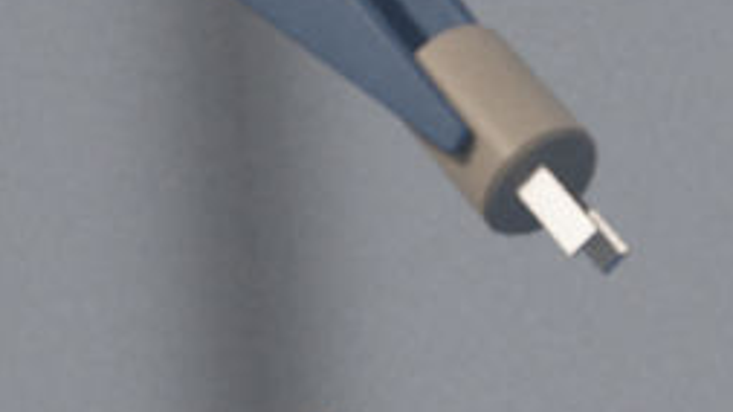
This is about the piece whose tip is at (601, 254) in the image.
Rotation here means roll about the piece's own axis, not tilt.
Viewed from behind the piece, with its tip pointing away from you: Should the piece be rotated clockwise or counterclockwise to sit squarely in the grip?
Clockwise
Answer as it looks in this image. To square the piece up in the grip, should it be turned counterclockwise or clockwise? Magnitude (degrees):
15 degrees counterclockwise
